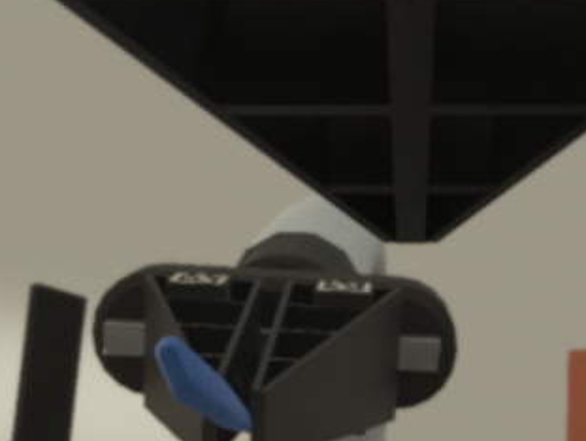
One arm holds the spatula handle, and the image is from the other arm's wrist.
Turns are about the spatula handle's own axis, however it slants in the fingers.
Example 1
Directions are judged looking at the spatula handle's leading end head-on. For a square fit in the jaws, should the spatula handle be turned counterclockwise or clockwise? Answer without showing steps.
Clockwise
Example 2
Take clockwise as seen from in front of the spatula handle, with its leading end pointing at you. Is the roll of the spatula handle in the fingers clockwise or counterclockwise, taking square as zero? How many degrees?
Counterclockwise, 28°
